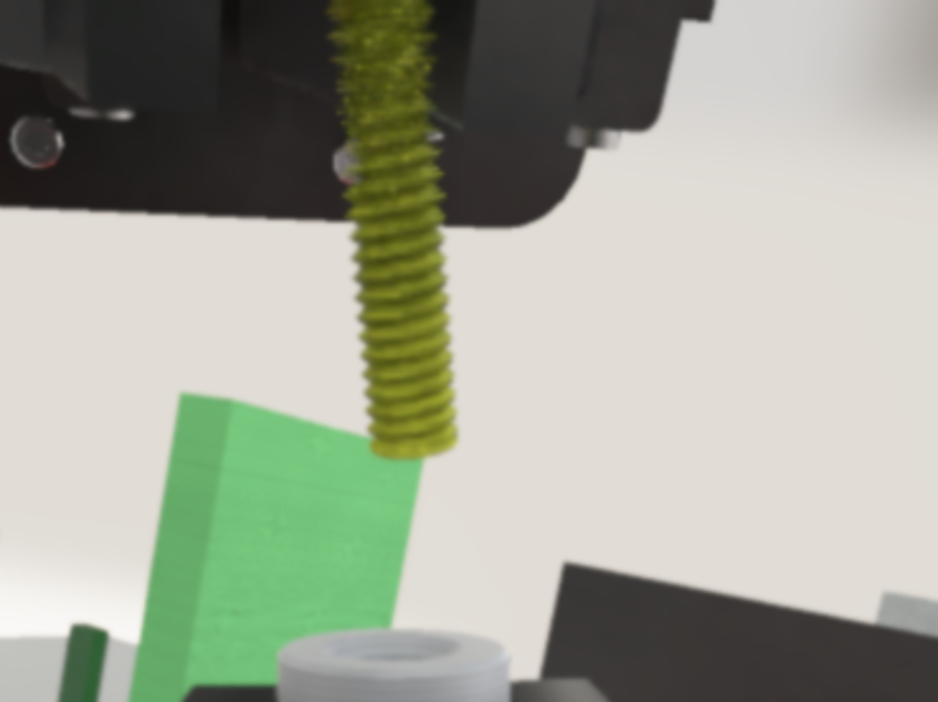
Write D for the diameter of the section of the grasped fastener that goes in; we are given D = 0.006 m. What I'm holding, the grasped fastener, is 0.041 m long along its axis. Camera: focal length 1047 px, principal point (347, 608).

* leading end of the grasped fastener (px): (413, 446)
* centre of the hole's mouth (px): (393, 646)
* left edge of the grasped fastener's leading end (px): (369, 450)
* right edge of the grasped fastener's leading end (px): (459, 442)
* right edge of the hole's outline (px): (444, 646)
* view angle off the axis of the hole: 79.3°
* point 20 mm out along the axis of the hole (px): (391, 346)
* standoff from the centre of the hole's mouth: 13 mm
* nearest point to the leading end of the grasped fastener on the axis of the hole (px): (391, 447)
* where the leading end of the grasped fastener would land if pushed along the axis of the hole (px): (414, 652)
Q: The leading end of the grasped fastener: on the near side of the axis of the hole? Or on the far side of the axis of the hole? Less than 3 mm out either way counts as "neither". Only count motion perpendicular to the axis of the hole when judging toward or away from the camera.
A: neither
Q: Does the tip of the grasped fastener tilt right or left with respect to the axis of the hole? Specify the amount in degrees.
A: 4.4° right
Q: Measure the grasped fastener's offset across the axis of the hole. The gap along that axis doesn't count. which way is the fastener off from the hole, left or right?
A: right
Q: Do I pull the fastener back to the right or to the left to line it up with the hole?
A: left
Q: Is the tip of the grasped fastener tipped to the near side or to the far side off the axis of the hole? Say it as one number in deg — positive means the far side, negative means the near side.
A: 17.3
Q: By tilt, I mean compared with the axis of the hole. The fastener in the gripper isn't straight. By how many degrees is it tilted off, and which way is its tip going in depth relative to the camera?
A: 17.3°, tip away from the camera
